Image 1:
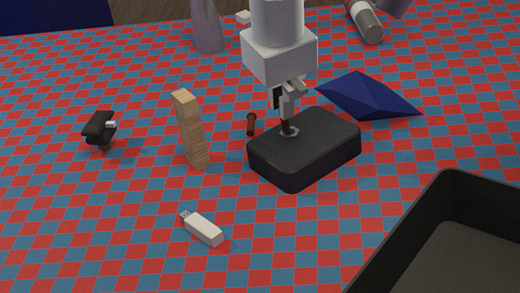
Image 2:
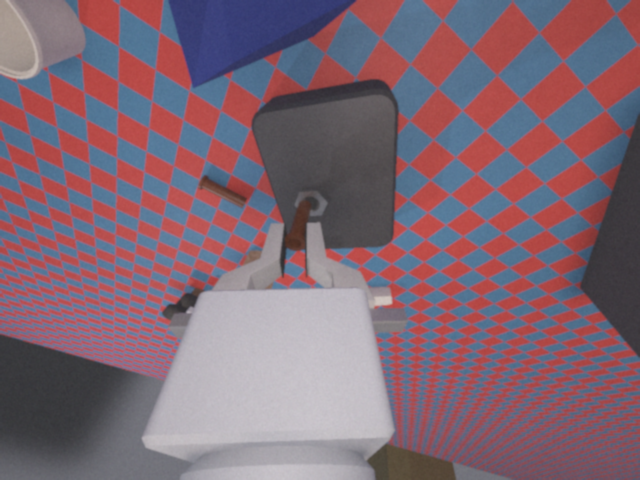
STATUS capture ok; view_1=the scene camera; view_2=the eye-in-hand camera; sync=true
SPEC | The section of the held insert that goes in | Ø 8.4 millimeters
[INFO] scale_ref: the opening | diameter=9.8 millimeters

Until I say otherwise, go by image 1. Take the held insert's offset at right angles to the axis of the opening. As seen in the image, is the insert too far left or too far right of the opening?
Too far left

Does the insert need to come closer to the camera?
Yes.

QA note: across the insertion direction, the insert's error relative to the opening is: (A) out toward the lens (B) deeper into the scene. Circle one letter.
B
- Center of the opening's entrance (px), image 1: (289, 131)
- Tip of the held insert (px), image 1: (286, 130)
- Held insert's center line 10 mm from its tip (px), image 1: (285, 122)
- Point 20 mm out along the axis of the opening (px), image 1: (287, 115)
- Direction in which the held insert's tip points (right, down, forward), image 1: [0.13, 0.81, 0.58]
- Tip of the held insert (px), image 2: (304, 205)
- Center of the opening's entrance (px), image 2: (310, 204)
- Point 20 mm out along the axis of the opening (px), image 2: (305, 225)
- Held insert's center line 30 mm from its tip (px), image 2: (295, 239)
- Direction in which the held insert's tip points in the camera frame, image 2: [0.12, -0.65, 0.75]
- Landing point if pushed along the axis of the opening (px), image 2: (304, 205)
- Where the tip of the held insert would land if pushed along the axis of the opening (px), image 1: (286, 130)
